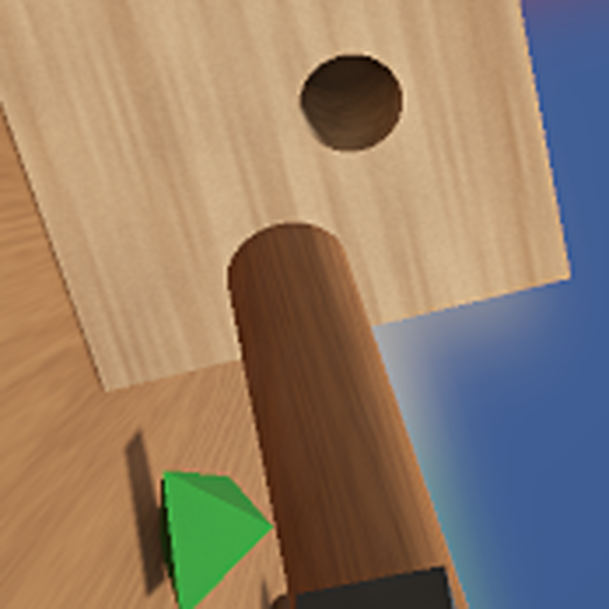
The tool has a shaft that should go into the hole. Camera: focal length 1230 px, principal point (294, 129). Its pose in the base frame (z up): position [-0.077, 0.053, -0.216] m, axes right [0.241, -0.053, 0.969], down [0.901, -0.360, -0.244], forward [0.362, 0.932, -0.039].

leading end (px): (287, 273)
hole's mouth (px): (351, 103)
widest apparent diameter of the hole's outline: 105 px
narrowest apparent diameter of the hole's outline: 97 px
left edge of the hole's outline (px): (299, 113)
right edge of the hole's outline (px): (402, 94)
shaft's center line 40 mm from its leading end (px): (354, 519)
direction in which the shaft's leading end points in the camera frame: [-0.17, -0.50, 0.85]
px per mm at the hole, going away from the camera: 6.1
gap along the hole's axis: 39.5 mm
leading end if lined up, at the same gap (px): (381, 213)
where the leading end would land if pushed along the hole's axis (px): (275, 153)
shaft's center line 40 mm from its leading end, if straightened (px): (308, 471)
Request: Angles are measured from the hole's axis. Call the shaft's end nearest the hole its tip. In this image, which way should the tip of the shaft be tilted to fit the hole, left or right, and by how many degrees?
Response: Right, 5 degrees
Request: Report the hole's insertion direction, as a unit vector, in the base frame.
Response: [0.00, 1.00, 0.00]
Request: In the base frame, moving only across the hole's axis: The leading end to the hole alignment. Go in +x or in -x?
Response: -x
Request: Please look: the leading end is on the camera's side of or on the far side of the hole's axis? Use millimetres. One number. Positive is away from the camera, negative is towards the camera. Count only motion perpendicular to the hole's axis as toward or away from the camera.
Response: 5.8
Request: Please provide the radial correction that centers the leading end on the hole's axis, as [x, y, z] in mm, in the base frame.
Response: [-4.9, 0.0, 13.2]
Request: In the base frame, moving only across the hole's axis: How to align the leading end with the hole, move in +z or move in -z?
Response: +z
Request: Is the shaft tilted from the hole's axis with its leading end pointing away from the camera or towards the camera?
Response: towards
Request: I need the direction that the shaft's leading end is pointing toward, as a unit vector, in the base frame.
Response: [-0.18, 0.98, -0.07]
